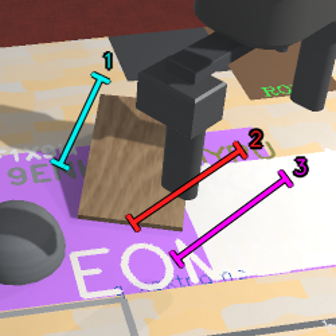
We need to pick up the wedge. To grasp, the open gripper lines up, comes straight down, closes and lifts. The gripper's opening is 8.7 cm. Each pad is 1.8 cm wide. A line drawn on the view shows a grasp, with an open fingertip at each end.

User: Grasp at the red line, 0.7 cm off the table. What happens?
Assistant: It slips out of the fingers as they lift.
